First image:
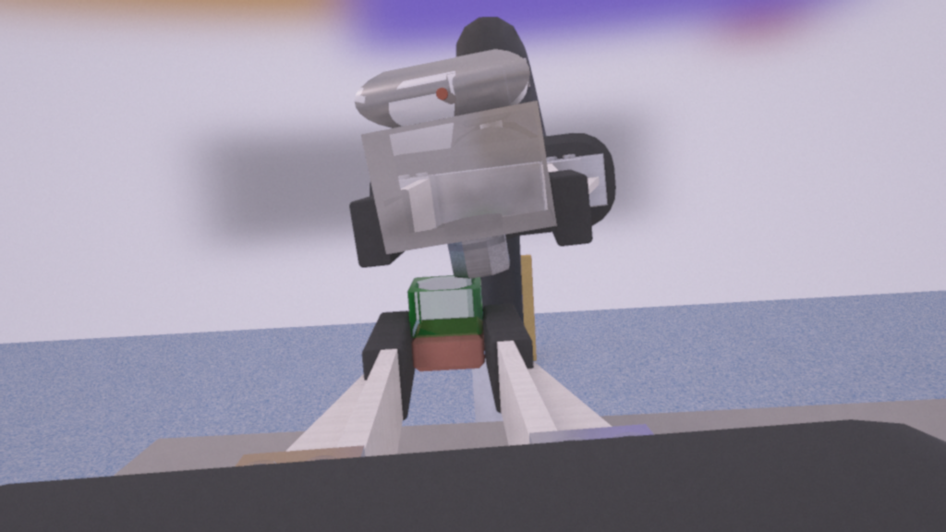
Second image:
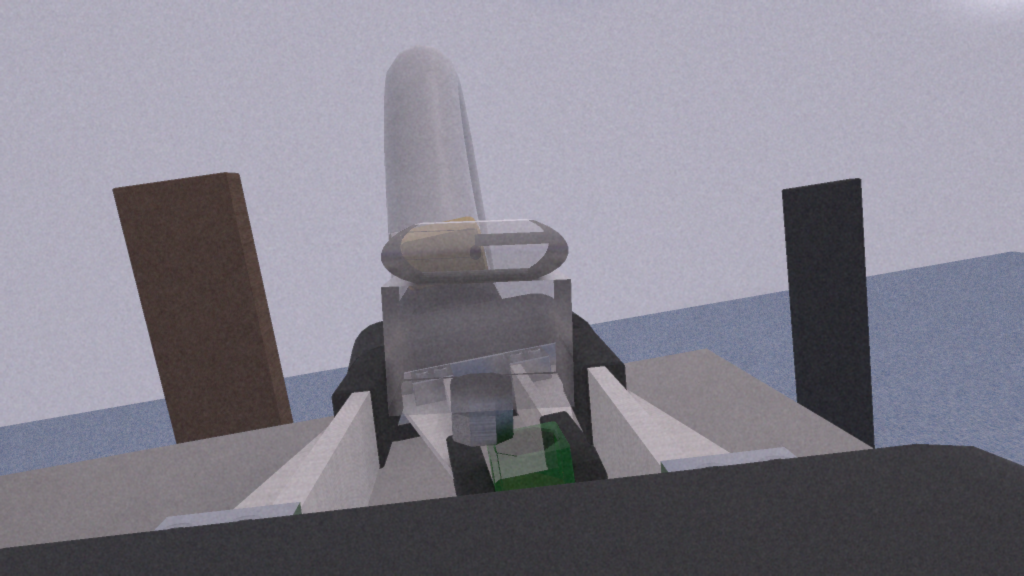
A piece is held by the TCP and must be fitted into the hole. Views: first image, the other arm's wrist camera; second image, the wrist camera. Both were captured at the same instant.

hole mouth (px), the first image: x=445, y=282
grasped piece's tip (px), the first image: x=482, y=270
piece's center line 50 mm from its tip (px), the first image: x=450, y=95
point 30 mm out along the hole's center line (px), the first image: x=438, y=180
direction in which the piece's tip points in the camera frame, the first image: [0.18, 0.96, 0.20]
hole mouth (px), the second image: x=525, y=440
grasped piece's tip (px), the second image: x=483, y=435
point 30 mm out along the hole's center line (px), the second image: x=508, y=333
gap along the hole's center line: 3 mm
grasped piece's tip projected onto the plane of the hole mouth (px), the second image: x=485, y=446
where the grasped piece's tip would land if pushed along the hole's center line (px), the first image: x=482, y=281
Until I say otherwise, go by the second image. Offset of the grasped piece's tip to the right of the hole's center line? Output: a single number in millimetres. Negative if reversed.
-11
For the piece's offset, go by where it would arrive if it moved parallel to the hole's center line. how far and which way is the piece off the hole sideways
11 mm left
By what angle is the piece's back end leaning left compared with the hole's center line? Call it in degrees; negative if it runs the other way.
-6.8
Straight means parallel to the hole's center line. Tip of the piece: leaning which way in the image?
Left
